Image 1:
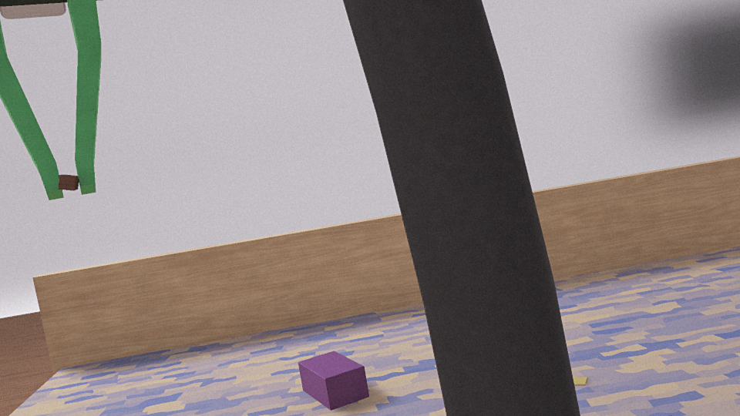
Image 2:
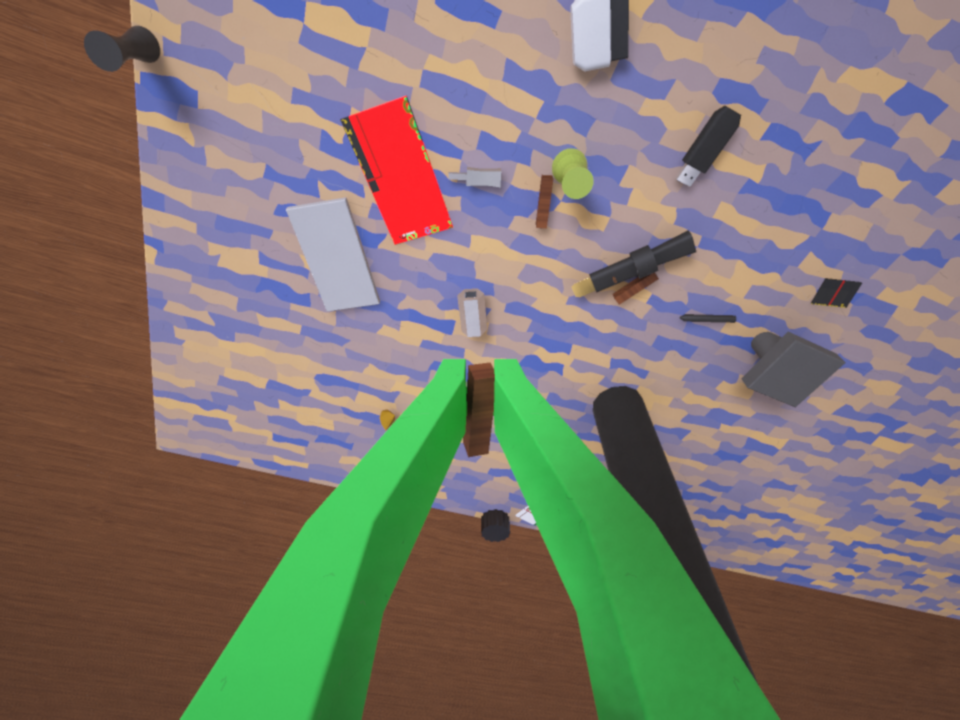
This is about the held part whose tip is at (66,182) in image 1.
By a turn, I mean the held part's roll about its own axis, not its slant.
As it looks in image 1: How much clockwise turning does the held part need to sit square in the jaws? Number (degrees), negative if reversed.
-16.2

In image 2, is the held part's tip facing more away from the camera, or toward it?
Away

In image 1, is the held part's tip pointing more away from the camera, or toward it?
Toward
